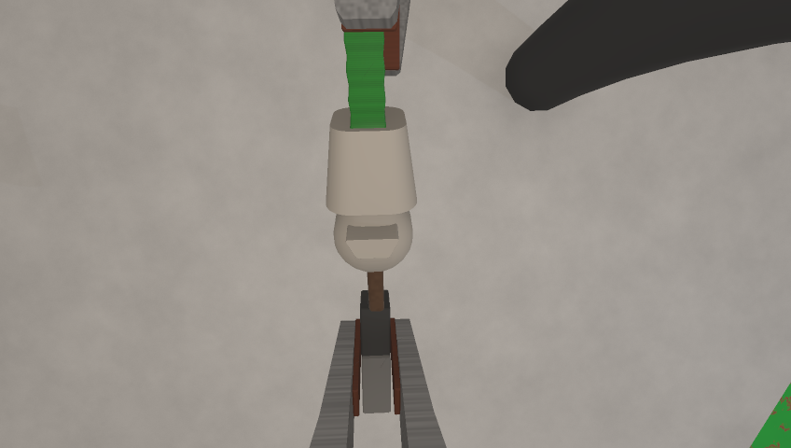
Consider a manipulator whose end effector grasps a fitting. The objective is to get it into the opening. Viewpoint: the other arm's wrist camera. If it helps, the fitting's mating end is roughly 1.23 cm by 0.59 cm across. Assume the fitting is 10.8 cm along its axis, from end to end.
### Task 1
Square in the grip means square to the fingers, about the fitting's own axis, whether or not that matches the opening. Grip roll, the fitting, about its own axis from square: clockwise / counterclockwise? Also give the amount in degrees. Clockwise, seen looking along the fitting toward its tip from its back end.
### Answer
5 degrees counterclockwise
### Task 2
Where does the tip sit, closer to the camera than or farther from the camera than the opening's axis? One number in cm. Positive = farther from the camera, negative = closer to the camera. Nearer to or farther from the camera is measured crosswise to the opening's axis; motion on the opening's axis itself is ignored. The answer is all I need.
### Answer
-1.07
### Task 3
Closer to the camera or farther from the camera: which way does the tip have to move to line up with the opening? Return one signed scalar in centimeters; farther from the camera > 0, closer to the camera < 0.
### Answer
1.07
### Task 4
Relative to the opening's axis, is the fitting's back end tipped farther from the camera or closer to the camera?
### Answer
closer
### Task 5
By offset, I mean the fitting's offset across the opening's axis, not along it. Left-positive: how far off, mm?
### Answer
-0.7 mm
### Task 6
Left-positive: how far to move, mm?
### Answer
0.7 mm
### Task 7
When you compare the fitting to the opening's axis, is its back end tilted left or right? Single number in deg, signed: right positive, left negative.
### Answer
-1
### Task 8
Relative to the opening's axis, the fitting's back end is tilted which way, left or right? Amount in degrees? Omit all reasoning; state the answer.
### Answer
1 degree left
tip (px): (376, 300)
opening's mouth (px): (374, 298)
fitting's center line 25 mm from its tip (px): (374, 250)
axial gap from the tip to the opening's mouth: 0.41 cm
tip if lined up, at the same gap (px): (374, 289)
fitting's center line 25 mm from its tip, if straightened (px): (375, 240)
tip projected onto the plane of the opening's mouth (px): (376, 310)
